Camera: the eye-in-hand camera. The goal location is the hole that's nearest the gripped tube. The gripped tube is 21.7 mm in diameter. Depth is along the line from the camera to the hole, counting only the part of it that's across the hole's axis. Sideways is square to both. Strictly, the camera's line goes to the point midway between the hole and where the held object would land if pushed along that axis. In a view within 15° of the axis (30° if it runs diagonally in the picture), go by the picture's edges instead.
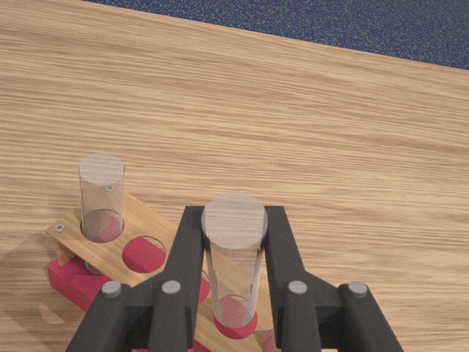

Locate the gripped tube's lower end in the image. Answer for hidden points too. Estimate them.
(234, 306)
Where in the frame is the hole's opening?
(235, 316)
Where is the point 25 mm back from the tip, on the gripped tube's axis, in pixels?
(234, 288)
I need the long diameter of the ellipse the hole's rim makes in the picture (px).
47
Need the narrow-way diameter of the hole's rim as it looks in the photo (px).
42
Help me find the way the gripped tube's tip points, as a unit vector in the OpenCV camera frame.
[0.00, 0.60, 0.80]
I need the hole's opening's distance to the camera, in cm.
21.8 cm
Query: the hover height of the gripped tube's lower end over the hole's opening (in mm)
12
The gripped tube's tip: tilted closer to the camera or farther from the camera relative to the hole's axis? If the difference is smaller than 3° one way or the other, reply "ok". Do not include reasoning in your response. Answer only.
Farther
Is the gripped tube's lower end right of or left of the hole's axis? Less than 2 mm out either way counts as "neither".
Left
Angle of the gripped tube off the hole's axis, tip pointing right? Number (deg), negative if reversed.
9
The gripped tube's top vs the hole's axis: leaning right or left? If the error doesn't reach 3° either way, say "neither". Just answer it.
Left
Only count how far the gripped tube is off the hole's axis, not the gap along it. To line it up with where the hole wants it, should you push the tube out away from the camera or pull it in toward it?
Push out
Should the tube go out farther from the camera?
Yes
